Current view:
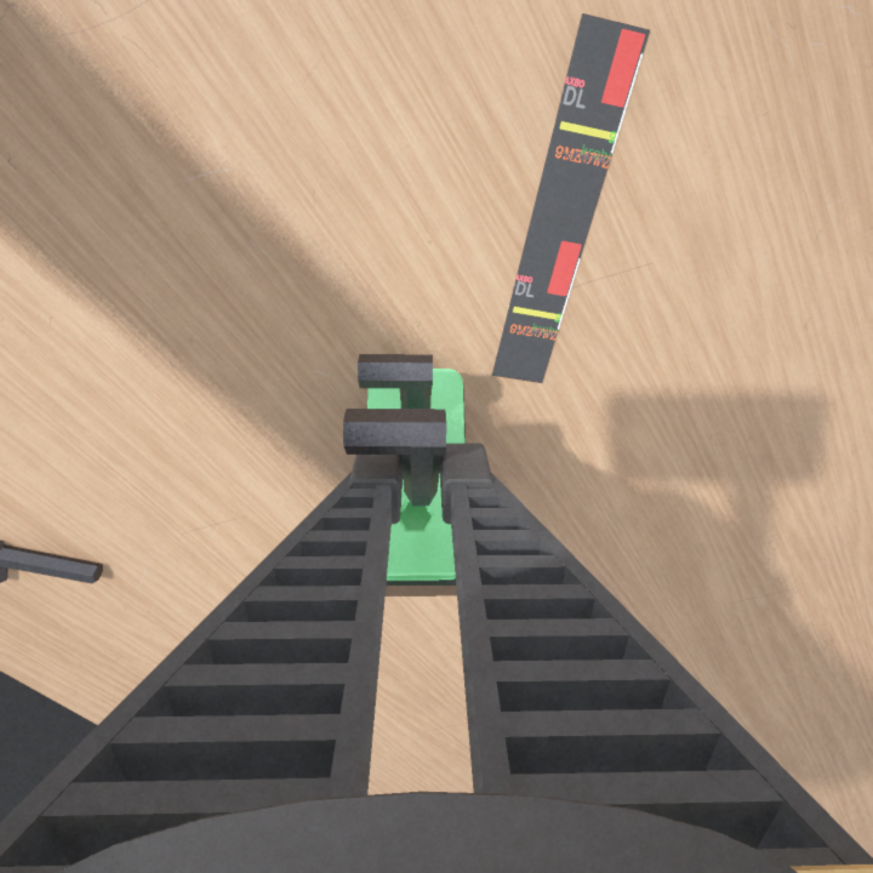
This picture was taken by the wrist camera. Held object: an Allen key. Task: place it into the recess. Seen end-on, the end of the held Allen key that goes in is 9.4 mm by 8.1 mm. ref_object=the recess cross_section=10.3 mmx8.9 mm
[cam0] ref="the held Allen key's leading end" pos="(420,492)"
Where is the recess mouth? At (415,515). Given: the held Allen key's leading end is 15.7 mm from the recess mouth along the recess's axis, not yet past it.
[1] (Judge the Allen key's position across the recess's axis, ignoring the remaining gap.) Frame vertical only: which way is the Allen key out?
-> Toward the top
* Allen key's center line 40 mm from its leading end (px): (421,438)
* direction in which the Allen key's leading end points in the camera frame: [-0.04, 0.38, 0.92]
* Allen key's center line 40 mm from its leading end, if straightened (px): (421,438)
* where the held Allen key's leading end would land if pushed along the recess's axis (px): (420,506)
